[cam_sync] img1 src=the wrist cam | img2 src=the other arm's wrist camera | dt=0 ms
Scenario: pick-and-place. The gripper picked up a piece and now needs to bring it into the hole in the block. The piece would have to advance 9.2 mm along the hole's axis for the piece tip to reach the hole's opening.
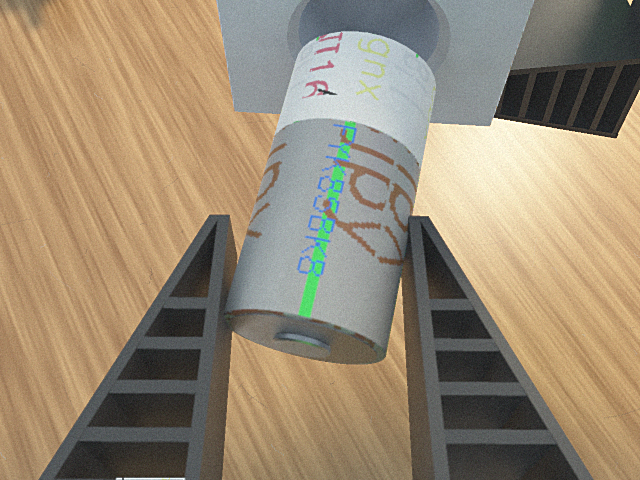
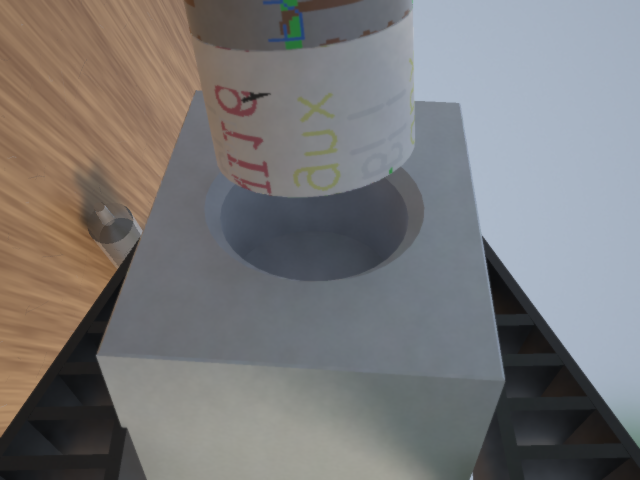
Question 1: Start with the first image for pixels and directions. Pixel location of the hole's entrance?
[367, 42]
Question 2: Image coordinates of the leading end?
[365, 78]
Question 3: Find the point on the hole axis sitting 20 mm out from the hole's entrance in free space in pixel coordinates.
[363, 125]
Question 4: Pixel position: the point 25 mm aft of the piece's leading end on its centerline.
[336, 199]
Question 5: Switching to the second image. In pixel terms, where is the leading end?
[315, 147]
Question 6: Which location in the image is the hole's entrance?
[314, 201]
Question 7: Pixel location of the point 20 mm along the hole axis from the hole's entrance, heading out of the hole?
[316, 75]
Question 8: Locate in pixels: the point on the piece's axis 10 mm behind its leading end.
[307, 74]
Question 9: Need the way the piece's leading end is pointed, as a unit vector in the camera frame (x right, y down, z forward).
[0.10, 0.82, 0.57]
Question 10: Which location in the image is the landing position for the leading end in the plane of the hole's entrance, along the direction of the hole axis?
[314, 200]
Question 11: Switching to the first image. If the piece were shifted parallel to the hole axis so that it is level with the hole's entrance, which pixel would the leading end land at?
[366, 42]
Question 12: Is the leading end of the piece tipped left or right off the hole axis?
Right
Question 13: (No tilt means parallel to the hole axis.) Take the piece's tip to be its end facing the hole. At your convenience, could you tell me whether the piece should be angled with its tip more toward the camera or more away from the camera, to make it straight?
Away
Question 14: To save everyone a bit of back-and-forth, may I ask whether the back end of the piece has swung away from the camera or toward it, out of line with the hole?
Away
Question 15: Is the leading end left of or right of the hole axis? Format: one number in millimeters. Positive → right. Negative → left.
0
